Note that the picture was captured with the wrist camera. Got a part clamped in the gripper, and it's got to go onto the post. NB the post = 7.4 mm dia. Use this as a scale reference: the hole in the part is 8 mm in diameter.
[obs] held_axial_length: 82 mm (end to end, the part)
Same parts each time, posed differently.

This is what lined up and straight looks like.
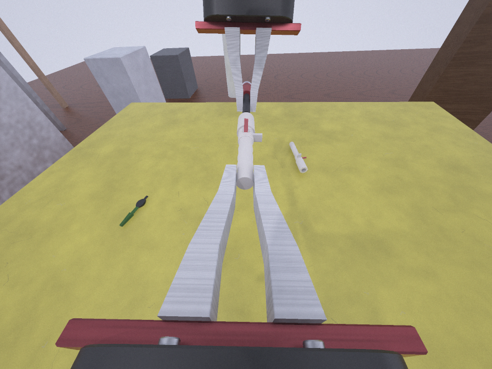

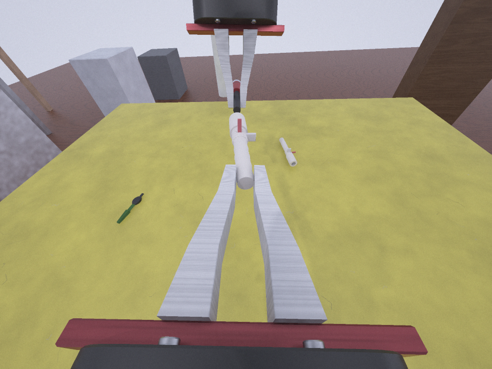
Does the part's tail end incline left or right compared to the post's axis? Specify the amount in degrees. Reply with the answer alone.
right, 3.1 degrees
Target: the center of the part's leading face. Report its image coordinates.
(237, 120)
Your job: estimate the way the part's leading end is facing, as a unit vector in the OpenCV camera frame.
[-0.09, -0.68, 0.73]

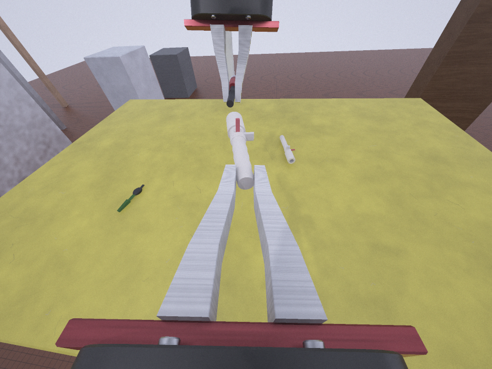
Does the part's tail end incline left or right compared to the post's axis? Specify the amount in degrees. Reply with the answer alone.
right, 7.8 degrees
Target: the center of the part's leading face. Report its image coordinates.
(234, 119)
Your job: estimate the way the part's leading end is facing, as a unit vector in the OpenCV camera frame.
[-0.12, -0.68, 0.72]

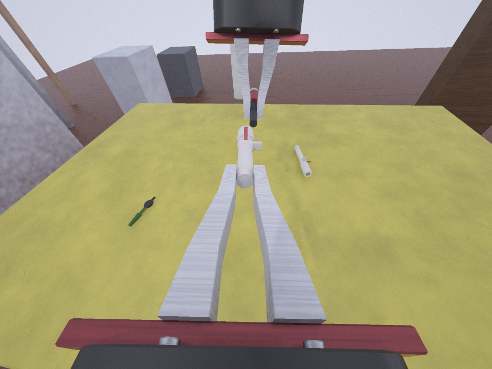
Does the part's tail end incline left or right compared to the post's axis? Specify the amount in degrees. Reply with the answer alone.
right, 1.5 degrees
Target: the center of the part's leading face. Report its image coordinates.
(245, 133)
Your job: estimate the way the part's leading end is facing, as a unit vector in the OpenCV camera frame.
[0.01, -0.55, 0.84]

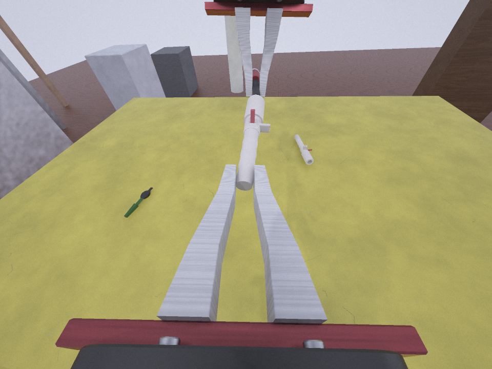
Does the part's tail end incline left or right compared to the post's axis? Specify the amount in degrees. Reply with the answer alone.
left, 7.6 degrees
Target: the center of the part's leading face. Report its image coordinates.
(256, 102)
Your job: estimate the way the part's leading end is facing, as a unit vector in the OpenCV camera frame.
[0.12, -0.81, 0.57]

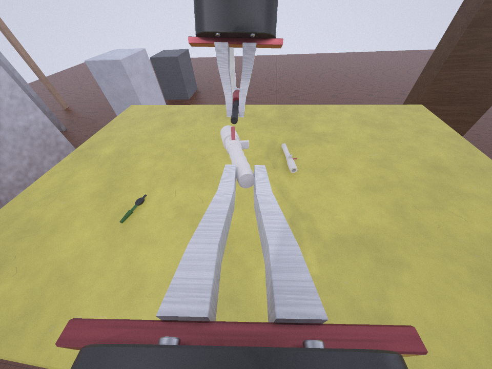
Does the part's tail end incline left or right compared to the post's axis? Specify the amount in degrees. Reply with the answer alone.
right, 10.4 degrees
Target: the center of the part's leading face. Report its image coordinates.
(228, 133)
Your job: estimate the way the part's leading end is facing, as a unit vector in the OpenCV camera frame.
[-0.20, -0.54, 0.82]

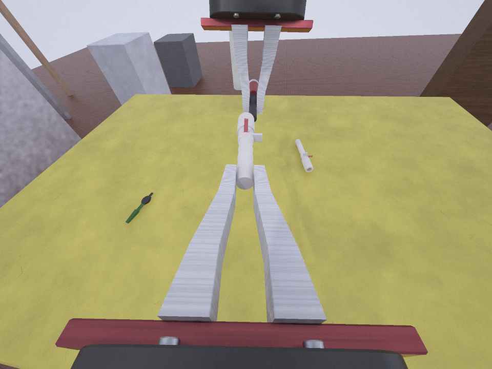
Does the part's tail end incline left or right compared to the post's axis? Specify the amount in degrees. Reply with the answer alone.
right, 1.5 degrees
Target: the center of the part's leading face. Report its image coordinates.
(246, 120)
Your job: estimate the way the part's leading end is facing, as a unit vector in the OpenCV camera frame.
[0.01, -0.68, 0.73]

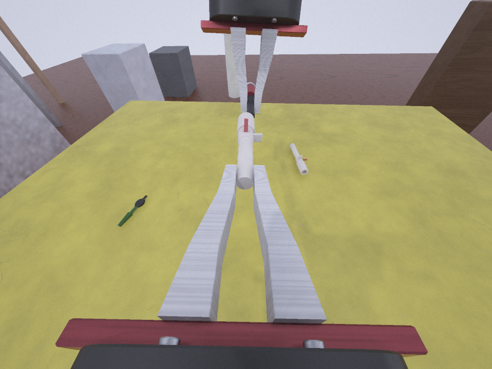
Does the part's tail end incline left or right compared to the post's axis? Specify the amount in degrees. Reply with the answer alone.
0.0 degrees
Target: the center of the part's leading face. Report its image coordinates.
(246, 120)
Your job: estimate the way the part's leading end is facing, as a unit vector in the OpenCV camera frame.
[0.01, -0.68, 0.73]
